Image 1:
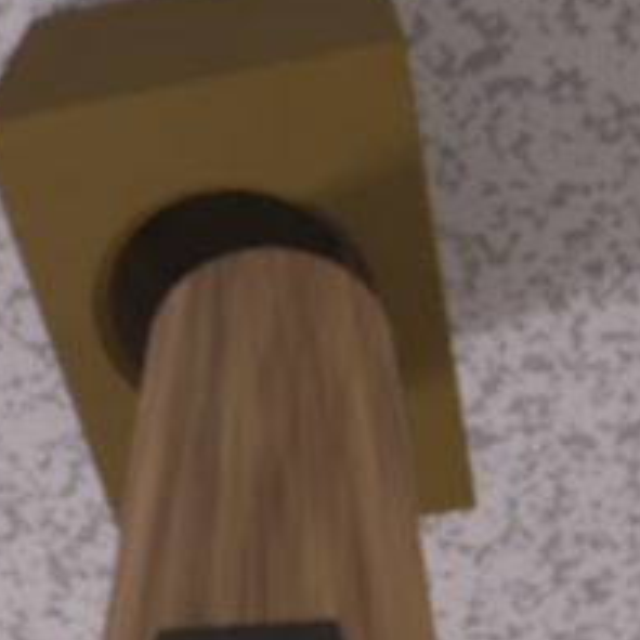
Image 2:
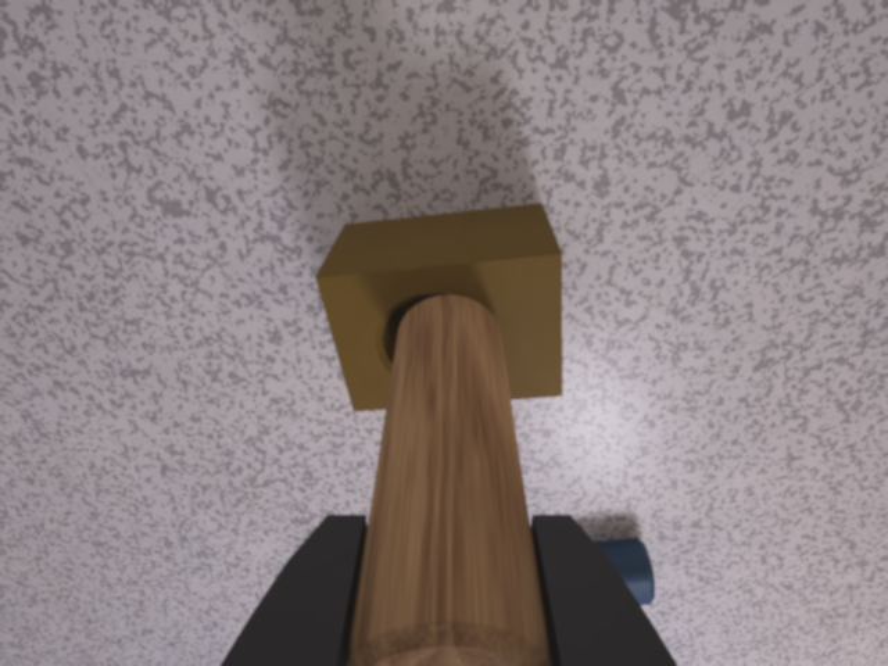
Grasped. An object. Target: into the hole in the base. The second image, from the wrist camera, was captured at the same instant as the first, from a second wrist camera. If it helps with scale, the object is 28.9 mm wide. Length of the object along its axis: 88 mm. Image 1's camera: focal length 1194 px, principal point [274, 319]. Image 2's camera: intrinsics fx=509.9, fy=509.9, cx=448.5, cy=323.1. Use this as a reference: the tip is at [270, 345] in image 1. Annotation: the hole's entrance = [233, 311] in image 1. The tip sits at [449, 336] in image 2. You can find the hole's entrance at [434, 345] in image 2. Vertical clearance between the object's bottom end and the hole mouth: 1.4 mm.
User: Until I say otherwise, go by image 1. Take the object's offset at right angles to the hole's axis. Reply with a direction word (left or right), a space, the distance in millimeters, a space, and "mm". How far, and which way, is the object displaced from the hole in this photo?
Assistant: right 5 mm
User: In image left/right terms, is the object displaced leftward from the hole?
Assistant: No
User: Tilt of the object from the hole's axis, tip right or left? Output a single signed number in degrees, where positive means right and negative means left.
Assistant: +1
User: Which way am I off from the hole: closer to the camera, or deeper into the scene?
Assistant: Deeper into the scene.
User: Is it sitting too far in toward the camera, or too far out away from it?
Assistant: Too far out away from it
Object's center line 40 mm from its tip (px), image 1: [269, 584]
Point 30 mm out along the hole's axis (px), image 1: [227, 464]
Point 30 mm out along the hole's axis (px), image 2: [427, 414]
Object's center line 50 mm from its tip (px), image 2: [449, 474]
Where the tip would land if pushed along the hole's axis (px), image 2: [449, 333]
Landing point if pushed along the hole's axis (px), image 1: [270, 339]
